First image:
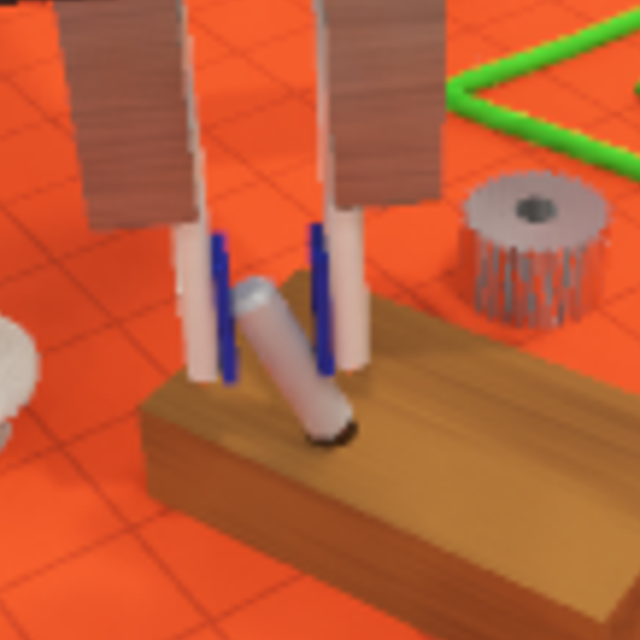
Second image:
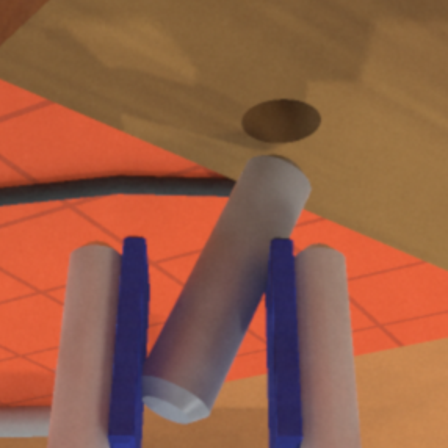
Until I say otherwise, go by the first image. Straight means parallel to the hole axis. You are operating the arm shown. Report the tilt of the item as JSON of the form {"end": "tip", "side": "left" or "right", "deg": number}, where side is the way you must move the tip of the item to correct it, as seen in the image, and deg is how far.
{"end": "tip", "side": "left", "deg": 25}
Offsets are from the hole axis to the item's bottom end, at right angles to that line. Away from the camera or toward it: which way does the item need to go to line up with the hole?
away
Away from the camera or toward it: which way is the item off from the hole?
toward
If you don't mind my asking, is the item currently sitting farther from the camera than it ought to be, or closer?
closer
